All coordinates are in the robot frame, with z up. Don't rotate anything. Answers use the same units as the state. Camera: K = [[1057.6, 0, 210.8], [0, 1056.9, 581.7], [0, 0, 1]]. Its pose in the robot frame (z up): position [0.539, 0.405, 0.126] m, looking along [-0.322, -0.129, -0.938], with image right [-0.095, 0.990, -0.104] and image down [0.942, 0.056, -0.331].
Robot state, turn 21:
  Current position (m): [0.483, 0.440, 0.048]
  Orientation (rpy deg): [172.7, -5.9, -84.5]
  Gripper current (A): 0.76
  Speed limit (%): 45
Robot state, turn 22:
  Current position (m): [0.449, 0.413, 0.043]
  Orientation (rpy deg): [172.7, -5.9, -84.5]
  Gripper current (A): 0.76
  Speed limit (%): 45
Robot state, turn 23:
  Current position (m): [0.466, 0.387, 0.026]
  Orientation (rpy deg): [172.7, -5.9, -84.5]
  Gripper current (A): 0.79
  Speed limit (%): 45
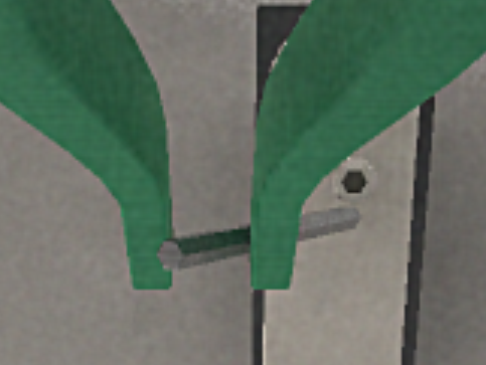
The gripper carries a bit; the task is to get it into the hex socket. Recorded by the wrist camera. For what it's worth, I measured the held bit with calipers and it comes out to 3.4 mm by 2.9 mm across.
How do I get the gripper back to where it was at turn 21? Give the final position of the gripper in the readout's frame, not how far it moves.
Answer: [0.483, 0.440, 0.048]

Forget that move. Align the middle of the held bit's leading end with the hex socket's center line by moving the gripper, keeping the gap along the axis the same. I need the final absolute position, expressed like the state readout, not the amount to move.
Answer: [0.463, 0.387, 0.029]

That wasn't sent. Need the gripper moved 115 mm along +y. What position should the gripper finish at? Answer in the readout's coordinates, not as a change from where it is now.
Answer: [0.466, 0.502, 0.026]
